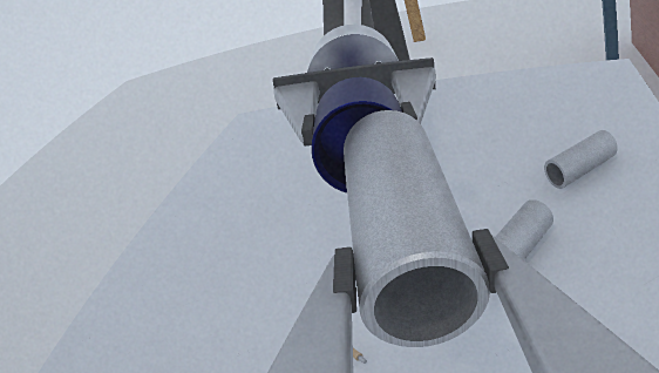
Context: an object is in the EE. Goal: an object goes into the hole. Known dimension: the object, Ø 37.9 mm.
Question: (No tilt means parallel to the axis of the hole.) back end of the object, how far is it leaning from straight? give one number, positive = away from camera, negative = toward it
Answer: +5°
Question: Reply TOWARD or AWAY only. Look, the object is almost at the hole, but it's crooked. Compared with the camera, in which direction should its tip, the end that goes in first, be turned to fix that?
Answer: AWAY
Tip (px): (386, 150)
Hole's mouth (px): (362, 150)
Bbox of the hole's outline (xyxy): [318, 108, 405, 189]
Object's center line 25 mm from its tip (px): (393, 178)
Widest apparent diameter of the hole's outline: 87 px
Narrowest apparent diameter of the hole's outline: 80 px
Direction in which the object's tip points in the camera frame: [-0.16, -0.53, 0.83]
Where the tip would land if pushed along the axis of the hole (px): (385, 147)
